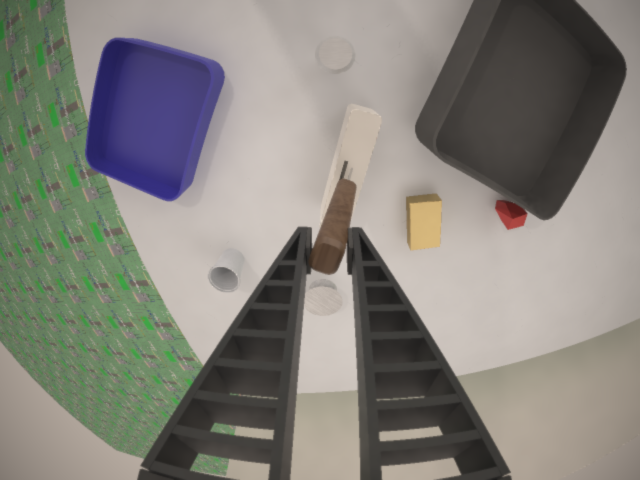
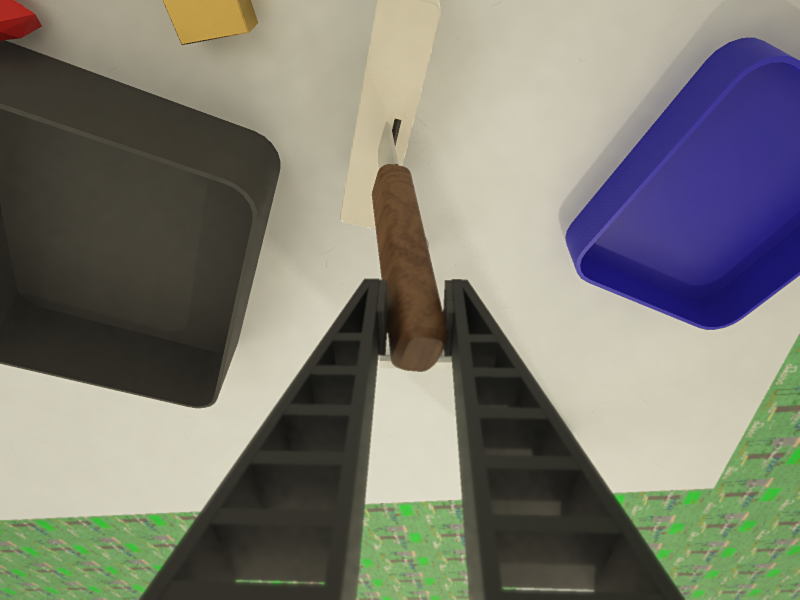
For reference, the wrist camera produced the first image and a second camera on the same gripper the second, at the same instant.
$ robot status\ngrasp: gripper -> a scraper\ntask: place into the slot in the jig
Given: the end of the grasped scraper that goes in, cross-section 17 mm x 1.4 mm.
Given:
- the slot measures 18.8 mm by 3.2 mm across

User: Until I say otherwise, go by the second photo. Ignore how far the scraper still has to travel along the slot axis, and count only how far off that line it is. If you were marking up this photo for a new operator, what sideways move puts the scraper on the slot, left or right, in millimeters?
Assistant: Right, 5.1 mm

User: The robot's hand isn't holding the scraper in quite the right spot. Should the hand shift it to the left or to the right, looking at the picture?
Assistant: It should shift it to the right.

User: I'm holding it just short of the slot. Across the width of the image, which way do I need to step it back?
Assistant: To the right.

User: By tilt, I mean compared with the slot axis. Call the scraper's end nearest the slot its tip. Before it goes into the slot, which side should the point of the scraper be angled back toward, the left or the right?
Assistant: It should be angled back toward the right.

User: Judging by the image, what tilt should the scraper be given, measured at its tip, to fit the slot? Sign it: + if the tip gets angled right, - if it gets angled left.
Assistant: 8°

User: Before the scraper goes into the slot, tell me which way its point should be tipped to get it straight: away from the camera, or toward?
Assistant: Away

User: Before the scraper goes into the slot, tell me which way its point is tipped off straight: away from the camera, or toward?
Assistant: Toward

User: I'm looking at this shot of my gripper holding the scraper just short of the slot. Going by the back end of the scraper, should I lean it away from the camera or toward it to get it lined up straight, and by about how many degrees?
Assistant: Toward the camera, 2°

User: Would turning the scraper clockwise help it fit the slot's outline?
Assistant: No.

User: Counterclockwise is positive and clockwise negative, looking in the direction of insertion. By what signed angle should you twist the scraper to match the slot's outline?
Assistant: +3°

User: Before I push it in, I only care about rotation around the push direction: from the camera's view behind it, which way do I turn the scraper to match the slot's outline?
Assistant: Counterclockwise

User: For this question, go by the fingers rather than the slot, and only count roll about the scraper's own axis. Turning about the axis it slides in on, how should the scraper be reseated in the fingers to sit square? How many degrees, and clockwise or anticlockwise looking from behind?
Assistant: 17 degrees anticlockwise

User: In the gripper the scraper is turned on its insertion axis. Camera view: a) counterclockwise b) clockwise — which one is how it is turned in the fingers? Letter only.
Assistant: b

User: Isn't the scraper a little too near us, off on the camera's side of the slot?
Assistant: Yes
